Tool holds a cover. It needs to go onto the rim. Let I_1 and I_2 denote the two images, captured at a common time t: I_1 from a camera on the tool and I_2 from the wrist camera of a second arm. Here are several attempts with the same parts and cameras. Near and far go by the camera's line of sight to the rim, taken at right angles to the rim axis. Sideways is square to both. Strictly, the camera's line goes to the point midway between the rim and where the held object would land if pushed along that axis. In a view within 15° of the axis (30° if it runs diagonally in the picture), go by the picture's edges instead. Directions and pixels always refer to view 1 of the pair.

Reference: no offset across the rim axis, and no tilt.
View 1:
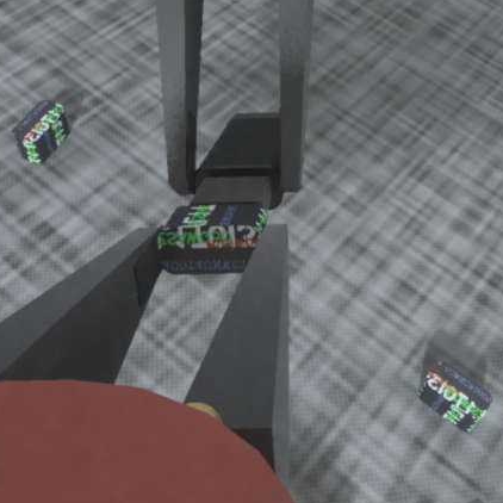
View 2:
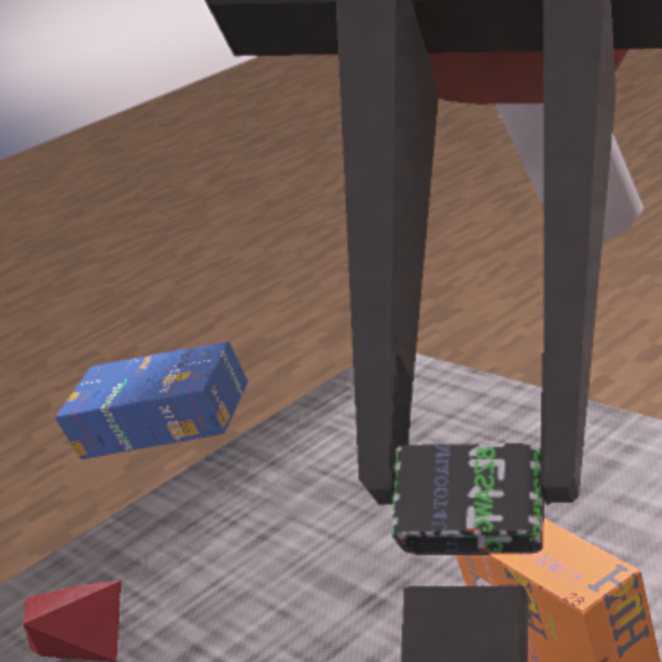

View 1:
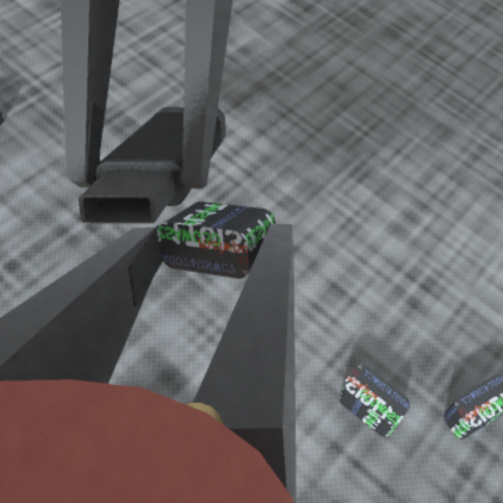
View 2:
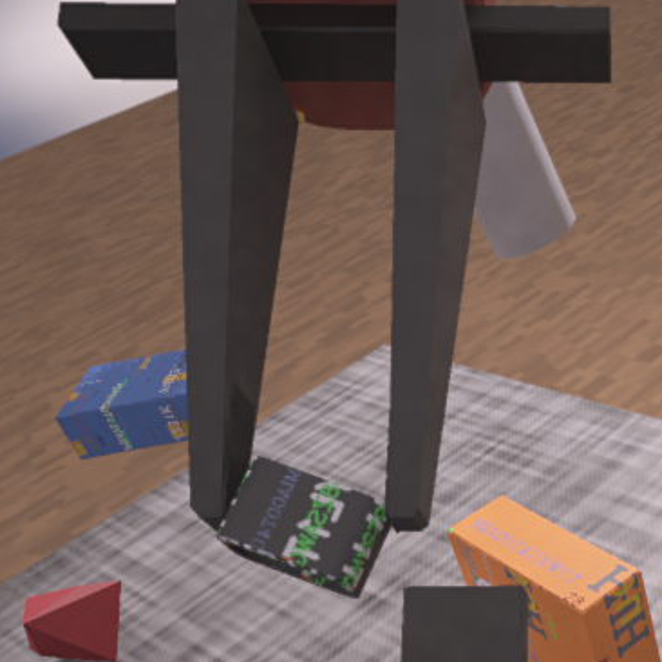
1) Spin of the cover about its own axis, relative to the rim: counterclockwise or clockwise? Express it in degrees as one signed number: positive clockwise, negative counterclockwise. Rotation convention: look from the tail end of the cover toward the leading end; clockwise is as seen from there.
-1.9
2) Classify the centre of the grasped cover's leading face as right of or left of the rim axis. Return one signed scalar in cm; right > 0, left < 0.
+3.10
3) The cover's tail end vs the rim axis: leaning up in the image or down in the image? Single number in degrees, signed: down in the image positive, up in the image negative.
+1.3
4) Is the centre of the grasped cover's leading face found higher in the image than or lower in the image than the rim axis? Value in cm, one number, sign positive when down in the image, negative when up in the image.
+0.27
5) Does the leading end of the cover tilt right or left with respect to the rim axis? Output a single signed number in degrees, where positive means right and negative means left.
+20.6
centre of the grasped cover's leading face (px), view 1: [234, 226]
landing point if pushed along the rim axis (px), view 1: [236, 219]

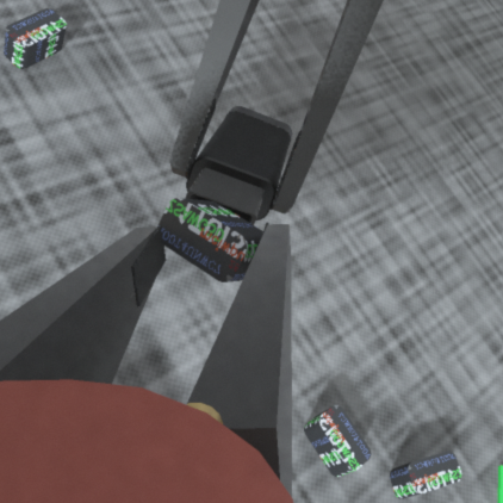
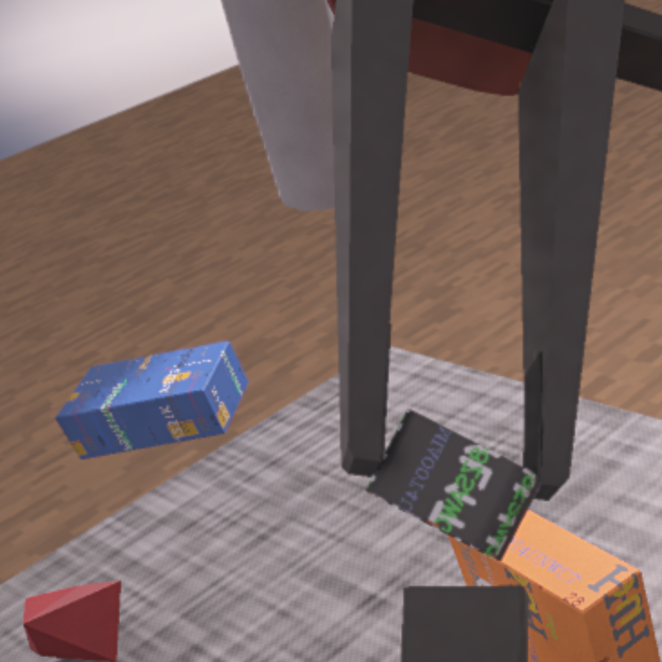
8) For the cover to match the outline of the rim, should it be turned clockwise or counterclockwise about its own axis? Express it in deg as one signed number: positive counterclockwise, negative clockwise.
+2.4
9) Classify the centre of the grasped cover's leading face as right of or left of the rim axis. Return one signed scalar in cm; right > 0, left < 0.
+0.60
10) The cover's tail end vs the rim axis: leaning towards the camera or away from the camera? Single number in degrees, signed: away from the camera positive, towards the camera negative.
-12.0
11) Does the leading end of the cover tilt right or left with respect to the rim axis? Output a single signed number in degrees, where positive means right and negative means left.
+28.7
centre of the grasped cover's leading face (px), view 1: [233, 239]
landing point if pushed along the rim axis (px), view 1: [239, 223]

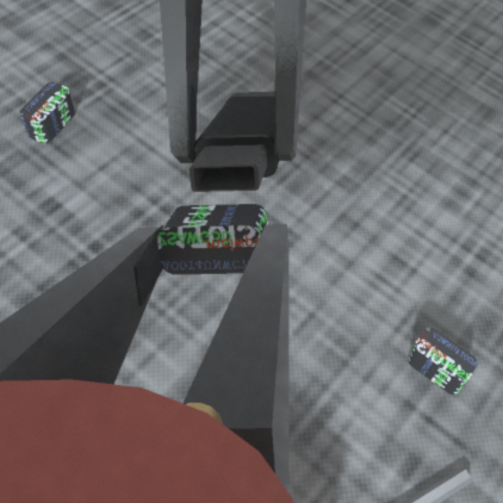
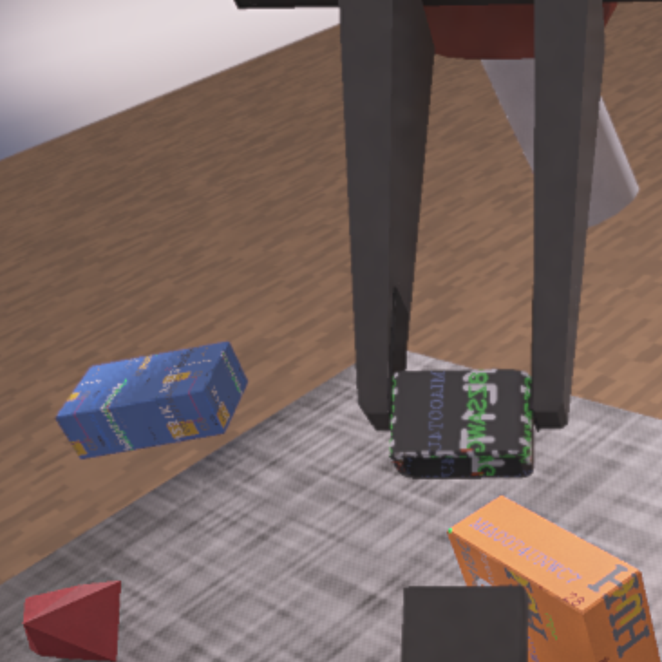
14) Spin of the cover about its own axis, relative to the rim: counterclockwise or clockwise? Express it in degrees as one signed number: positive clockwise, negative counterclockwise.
0.0
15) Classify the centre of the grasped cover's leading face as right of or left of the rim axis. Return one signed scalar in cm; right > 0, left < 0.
+0.48
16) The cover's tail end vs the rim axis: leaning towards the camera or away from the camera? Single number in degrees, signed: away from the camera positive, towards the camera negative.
0.0
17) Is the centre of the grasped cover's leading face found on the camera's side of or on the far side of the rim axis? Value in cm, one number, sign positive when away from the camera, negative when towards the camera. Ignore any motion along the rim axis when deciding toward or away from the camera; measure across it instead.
+0.34
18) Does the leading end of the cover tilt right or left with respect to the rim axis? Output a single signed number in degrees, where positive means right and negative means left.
0.0
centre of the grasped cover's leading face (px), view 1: [221, 226]
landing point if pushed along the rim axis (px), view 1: [234, 195]

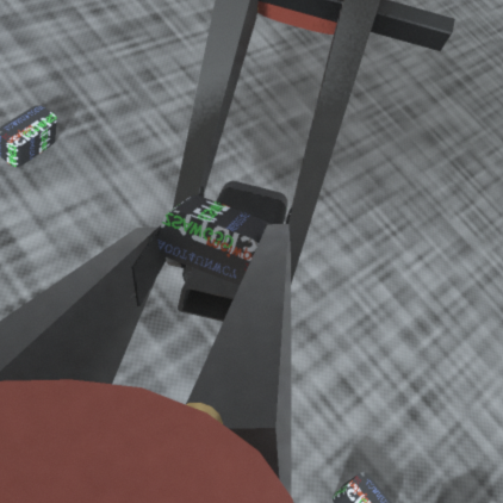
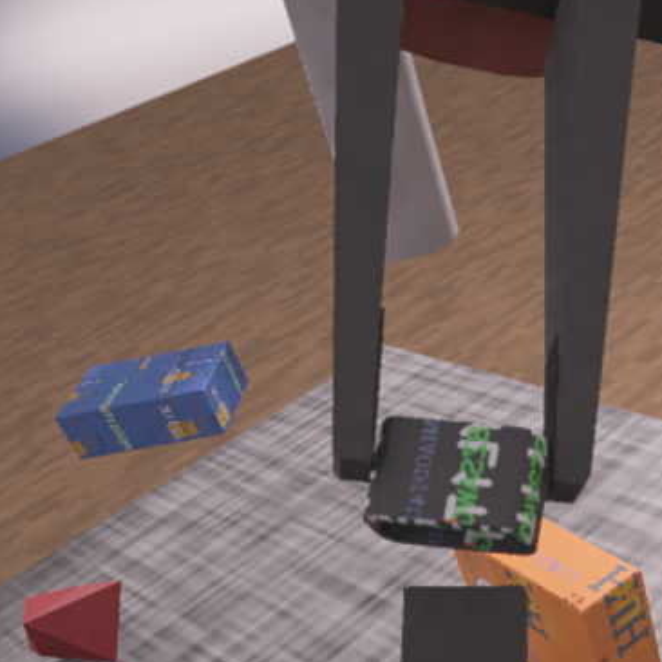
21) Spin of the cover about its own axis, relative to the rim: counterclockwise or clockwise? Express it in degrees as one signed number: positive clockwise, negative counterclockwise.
+4.5
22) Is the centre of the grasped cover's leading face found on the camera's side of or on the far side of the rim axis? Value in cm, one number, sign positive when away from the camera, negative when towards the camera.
-2.24
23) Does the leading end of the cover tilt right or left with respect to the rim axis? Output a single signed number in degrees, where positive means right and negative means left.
+8.0
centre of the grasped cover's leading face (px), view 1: [226, 229]
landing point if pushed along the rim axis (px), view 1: [227, 227]
